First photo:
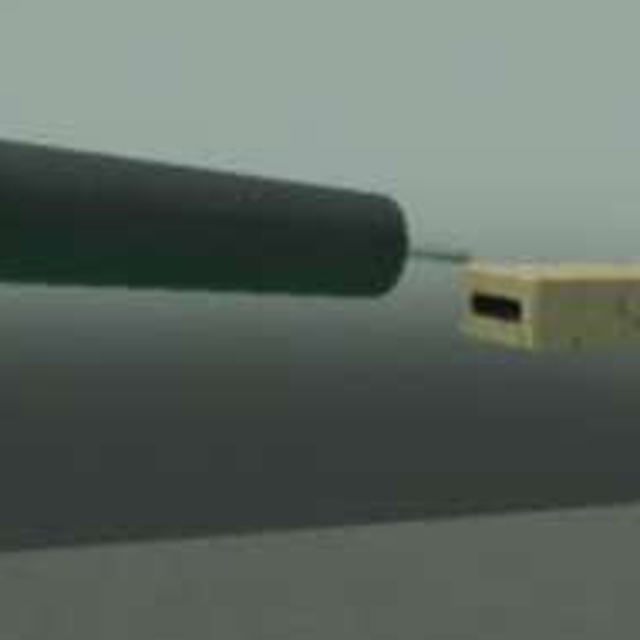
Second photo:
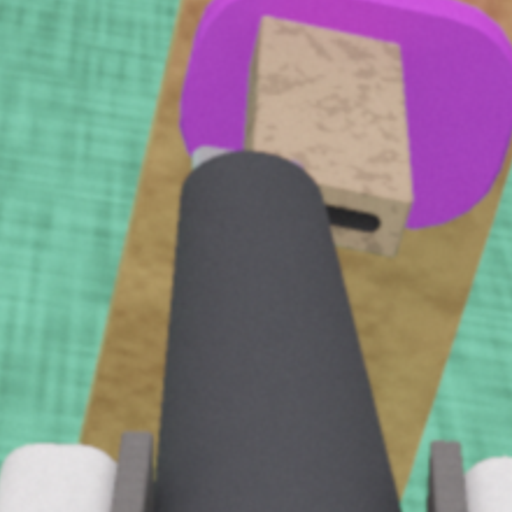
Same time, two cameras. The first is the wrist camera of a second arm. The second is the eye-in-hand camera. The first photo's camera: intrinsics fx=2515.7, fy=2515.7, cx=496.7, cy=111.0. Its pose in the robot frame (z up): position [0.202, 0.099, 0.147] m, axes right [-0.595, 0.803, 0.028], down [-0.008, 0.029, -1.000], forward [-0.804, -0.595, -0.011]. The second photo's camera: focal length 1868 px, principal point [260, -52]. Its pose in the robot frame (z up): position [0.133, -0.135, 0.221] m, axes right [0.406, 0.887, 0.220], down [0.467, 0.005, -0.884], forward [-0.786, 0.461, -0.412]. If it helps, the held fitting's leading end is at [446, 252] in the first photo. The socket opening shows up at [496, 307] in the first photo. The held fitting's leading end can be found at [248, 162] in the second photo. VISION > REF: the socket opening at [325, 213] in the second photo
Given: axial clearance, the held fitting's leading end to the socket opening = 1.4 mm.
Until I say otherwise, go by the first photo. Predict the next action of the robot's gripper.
Swing the held fitting's tail end 5° toward the bottom of the picture and 4° away from the viewer, pivoting on its tip. Shift the held fitting 5 mm toward the bottom of the picture and 8 mm toward the viewer. Then push it straight in.
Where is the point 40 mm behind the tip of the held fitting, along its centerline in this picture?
[68, 217]
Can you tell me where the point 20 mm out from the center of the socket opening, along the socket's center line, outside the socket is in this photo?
[305, 310]
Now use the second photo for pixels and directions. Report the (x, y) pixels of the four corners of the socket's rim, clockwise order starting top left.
[272, 192], [382, 215], [376, 235], [267, 212]
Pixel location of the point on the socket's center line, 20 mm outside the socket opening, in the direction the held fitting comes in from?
[325, 339]
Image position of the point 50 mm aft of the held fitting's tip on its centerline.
[275, 486]
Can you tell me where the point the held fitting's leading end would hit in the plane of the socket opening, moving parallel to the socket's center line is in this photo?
[249, 155]
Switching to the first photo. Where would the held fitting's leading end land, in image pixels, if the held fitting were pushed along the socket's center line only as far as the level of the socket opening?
[458, 252]
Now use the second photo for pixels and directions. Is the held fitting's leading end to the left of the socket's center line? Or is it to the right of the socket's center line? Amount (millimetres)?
Left, 7 mm
